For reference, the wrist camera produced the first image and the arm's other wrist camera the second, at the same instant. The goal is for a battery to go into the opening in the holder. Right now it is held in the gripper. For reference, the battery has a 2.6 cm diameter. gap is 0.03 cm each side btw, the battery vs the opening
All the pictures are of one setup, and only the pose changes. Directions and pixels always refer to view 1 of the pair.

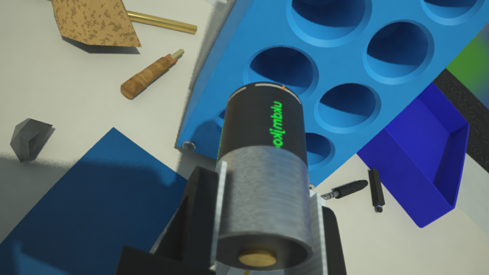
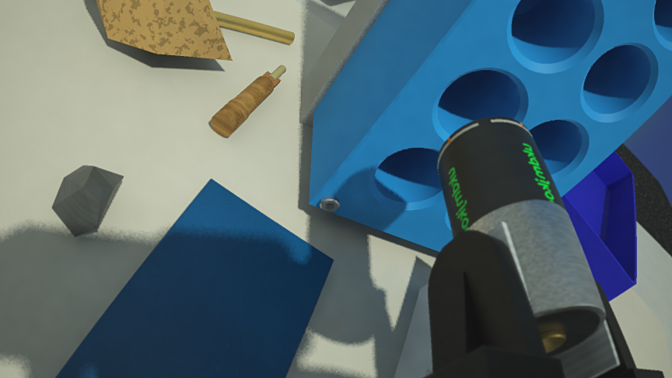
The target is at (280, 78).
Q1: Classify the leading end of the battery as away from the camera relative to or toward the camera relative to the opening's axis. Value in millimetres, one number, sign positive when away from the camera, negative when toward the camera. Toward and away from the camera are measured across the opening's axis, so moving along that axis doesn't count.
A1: -3.1
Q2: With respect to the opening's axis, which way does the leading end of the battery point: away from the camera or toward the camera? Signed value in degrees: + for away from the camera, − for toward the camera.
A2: 1
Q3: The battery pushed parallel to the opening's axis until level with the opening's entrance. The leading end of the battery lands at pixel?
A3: (266, 71)
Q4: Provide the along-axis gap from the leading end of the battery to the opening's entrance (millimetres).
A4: 23.2

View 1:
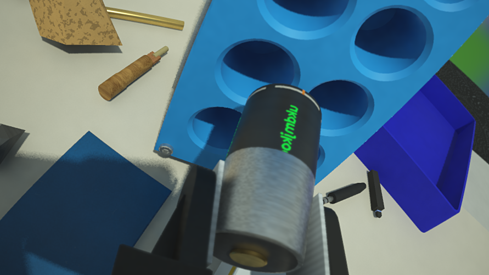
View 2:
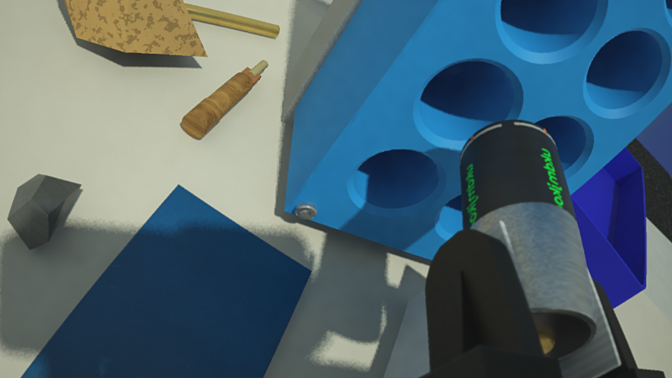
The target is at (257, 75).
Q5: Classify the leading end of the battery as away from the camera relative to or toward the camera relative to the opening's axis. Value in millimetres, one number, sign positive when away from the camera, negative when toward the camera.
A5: 5.7
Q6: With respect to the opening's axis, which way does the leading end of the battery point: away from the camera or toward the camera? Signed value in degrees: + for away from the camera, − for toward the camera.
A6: 1
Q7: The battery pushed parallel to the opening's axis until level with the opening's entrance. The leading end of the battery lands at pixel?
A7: (283, 89)
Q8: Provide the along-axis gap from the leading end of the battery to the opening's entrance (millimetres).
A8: 12.7

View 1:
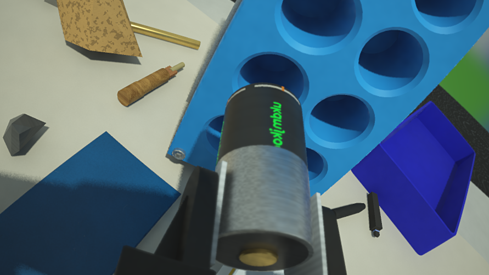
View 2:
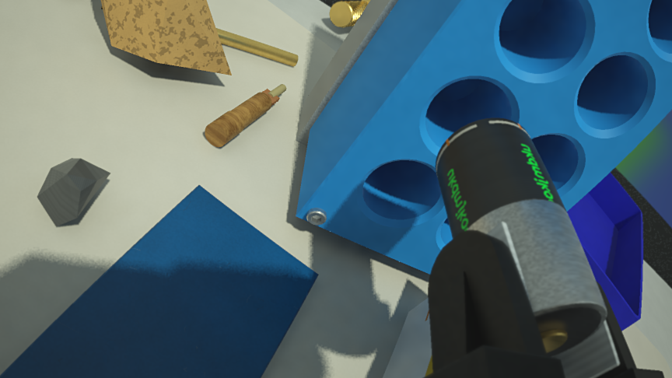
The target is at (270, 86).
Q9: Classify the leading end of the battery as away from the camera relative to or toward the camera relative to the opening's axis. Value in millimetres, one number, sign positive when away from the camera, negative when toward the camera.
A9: -2.1
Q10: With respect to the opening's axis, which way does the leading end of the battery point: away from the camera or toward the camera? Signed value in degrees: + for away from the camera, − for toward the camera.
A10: -3
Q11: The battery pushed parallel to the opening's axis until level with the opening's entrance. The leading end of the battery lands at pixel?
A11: (268, 81)
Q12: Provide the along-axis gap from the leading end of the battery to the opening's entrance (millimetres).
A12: 19.9

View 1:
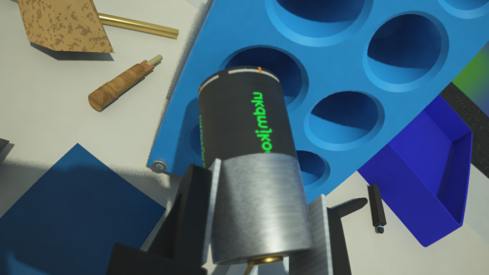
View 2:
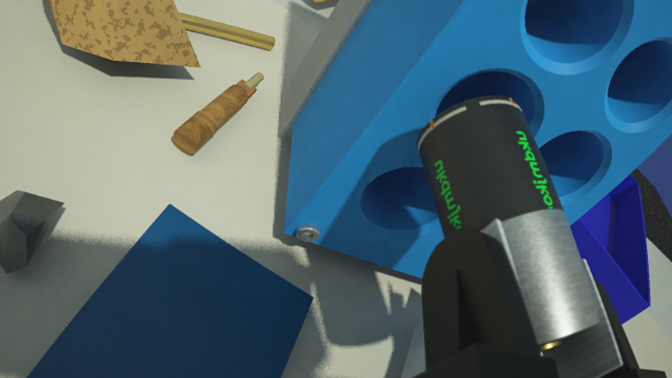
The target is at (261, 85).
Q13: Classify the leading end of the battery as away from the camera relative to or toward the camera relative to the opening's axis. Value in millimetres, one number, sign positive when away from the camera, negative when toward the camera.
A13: -1.0
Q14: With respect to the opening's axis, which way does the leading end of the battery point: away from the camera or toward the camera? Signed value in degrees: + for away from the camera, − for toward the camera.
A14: -17
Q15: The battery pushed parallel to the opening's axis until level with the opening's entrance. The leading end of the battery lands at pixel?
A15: (240, 81)
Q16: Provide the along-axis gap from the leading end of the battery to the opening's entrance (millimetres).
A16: 5.2

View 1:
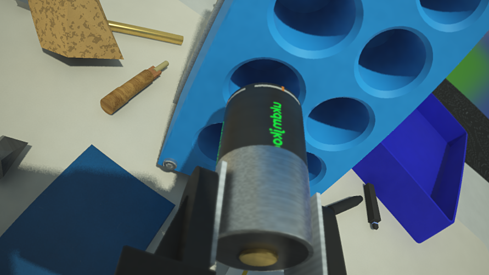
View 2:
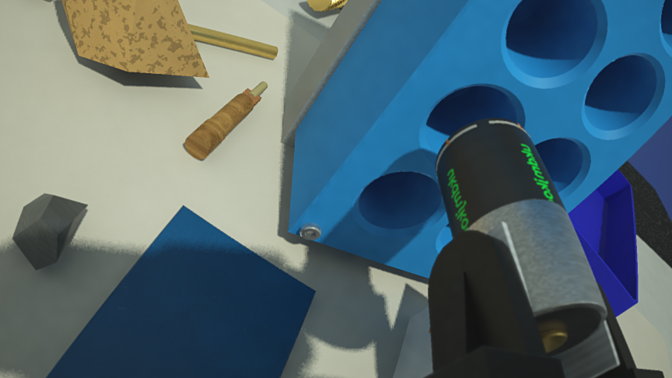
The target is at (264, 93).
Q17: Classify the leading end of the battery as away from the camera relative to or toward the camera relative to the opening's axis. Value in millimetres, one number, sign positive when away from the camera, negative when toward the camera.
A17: 0.0
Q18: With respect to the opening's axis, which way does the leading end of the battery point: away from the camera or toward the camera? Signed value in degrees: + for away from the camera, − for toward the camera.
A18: 0
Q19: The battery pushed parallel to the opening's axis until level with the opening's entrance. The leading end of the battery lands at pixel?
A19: (264, 93)
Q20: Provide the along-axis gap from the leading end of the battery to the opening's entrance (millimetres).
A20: 10.9

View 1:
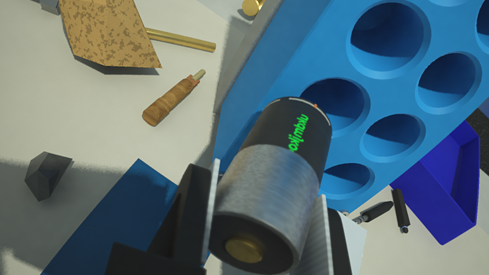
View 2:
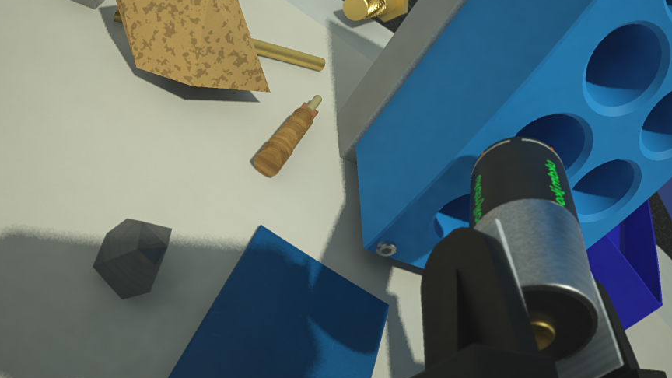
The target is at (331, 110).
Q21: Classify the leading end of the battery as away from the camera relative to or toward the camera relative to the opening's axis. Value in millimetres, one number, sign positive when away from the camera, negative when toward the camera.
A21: -3.6
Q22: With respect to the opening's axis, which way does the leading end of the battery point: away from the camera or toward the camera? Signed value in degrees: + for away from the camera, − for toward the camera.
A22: 12
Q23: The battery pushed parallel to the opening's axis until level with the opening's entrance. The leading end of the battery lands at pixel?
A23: (293, 108)
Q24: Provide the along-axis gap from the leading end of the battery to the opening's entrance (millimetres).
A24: 10.7
